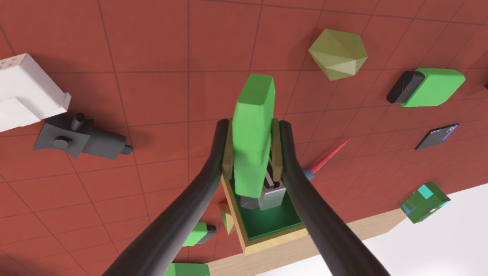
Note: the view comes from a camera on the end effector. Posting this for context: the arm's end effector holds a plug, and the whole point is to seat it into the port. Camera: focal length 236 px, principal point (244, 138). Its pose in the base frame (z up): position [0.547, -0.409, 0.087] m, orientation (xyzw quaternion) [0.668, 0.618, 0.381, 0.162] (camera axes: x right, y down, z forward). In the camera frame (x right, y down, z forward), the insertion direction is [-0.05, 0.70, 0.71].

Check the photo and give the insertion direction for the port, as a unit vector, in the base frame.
[1.00, 0.00, 0.00]
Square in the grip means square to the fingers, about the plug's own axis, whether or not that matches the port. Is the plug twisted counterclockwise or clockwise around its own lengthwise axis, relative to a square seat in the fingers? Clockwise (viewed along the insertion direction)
Clockwise
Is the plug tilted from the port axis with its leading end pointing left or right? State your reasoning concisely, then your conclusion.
Leading end at (252, 189)
30 mm back along its center line: (254, 135)
If it were straight, that would be at (260, 140)
The difference has a component of 6.3 px left
At about 2.96 px/mm, that's 6.3 / 2.96 = 2.1 mm
Its rear end leans asin(2.1 / 30) = 4° that way, so its leading end points right
Answer: Right
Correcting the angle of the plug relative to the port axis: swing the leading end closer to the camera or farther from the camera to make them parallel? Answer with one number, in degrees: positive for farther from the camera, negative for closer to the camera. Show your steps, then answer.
Leading end at (252, 189)
30 mm back along its center line: (254, 135)
If it were straight, that would be at (260, 140)
The difference has a component of 3.9 px farther from the camera
At about 2.08 px/mm, that's 3.9 / 2.08 = 1.9 mm
Its rear end leans asin(1.9 / 30) = 4° that way, so its leading end points closer to the camera
Answer: 4
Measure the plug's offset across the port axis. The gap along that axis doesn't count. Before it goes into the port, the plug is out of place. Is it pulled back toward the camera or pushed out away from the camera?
Pulled back
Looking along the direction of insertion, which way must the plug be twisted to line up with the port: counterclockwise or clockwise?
counterclockwise
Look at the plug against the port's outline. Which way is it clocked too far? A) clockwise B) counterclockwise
A
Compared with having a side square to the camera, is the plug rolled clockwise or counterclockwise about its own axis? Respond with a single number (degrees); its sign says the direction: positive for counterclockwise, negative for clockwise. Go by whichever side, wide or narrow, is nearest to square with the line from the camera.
-10
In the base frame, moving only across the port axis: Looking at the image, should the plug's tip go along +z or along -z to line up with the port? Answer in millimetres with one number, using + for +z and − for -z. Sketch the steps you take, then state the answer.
Move right ≈ 4.4 mm, along [0.00, 0.87, 0.49]
Move farther from the camera ≈ 13.3 mm, along [0.00, 0.49, -0.87]
z: 4.4 × 0.49 + 13.3 × -0.87 = -9.4 mm
Answer: -9.4
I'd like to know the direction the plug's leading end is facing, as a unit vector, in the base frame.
[1.00, 0.03, 0.09]
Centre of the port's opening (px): (265, 171)
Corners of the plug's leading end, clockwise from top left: (249, 170), (264, 173), (256, 210), (239, 207)
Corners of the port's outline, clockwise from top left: (251, 156), (265, 153), (281, 186), (266, 190)
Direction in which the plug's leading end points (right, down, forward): [0.00, 0.75, 0.66]
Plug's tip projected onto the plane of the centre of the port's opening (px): (252, 193)
